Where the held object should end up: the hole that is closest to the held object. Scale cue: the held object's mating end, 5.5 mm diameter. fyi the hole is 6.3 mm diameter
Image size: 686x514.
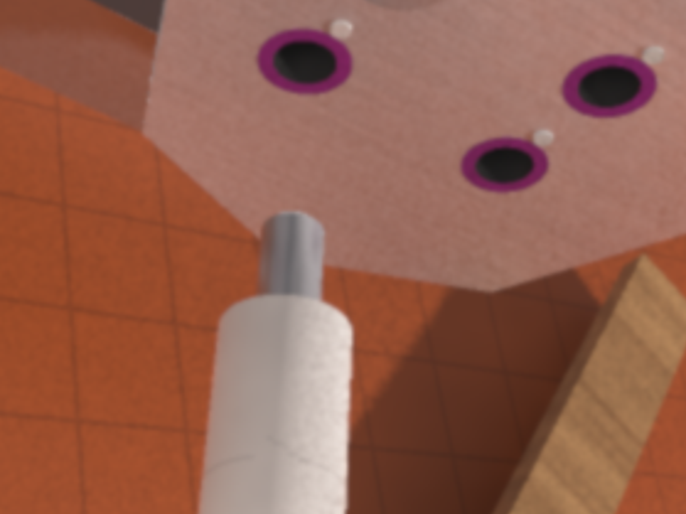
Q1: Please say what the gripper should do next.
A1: It's lined up and straight, so slide it straight in.
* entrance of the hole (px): [305, 62]
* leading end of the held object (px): [293, 224]
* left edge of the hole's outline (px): [272, 59]
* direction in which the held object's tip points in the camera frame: [0.02, -0.79, 0.61]
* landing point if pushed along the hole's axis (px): [304, 60]
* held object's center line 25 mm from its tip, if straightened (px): [274, 487]
